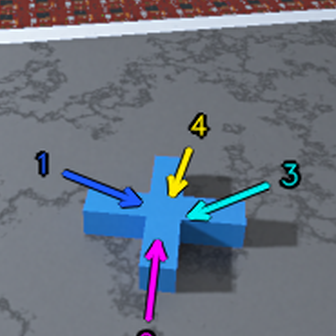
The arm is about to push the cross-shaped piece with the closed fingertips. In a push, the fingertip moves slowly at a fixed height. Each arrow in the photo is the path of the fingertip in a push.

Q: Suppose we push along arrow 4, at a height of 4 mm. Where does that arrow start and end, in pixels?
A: From (189, 150) to (172, 193)

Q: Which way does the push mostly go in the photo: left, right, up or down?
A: down

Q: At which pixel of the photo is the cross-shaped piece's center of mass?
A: (164, 217)

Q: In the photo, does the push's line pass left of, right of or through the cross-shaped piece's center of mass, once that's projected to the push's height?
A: Through it

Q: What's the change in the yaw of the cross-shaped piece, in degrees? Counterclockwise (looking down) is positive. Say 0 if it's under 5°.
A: 0
